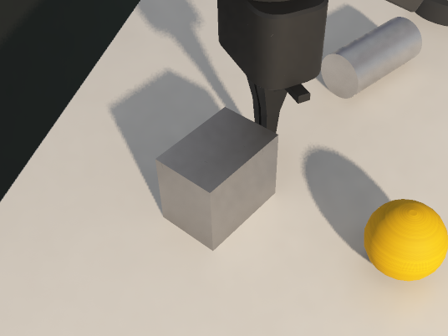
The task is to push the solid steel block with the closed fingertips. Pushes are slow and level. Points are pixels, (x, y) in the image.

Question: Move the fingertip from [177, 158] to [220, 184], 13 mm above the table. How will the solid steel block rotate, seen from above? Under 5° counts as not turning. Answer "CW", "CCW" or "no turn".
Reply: CW
